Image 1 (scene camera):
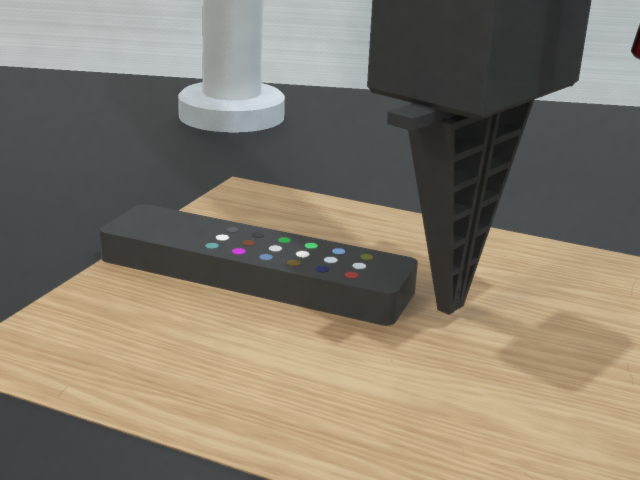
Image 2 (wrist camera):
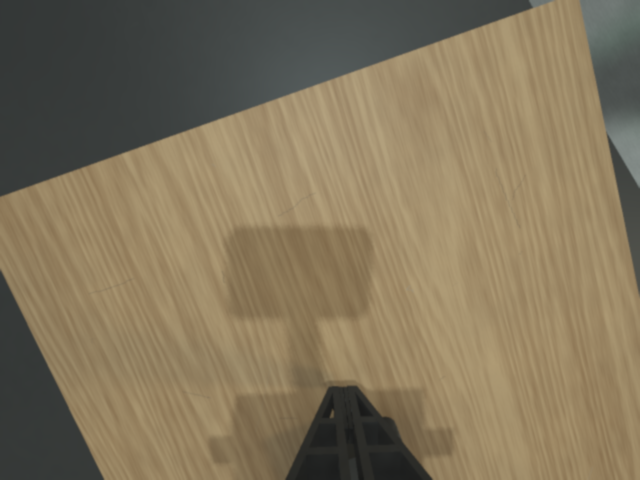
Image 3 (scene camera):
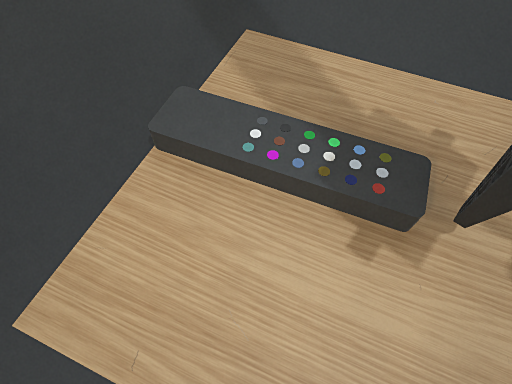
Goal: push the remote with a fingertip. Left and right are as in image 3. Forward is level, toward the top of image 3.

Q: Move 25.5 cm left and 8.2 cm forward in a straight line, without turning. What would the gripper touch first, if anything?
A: The remote
